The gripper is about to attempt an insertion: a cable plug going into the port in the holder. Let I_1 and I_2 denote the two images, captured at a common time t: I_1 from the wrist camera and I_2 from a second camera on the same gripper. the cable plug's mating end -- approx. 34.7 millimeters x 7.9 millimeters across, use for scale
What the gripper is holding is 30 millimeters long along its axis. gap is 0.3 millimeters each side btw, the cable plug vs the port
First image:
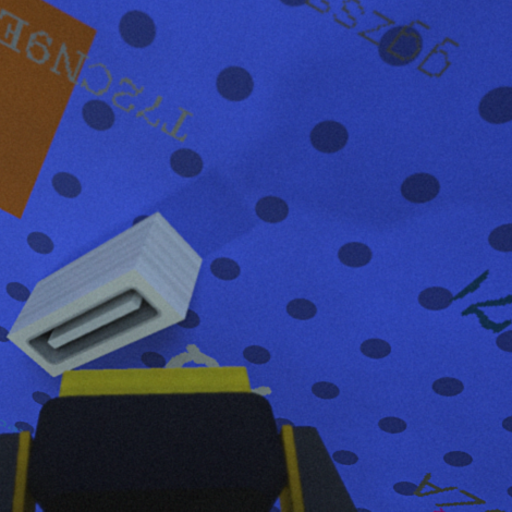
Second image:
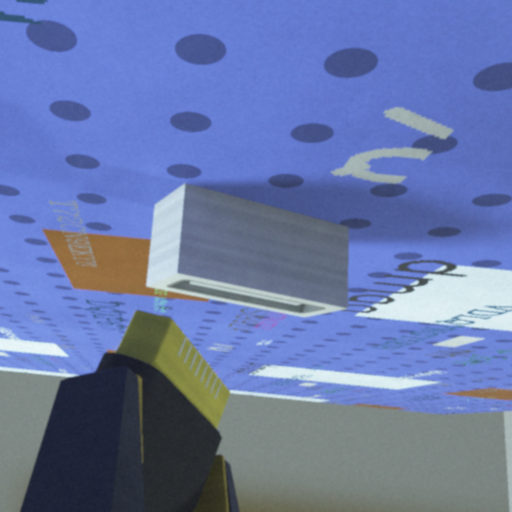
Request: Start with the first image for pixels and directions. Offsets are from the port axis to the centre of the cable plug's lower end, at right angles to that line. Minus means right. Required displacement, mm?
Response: 16.5 mm

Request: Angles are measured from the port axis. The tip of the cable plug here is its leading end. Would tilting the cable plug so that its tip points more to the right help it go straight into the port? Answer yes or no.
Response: yes

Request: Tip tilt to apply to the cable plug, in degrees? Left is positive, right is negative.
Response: -11°

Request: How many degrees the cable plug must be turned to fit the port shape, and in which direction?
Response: 39° counterclockwise

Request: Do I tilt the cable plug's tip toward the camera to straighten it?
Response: Yes.

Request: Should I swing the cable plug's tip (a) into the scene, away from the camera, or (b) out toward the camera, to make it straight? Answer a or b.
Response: b

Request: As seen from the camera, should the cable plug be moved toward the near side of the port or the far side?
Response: far

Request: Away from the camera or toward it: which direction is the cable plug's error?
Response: Toward the camera.

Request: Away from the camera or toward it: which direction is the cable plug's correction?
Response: Away from the camera.
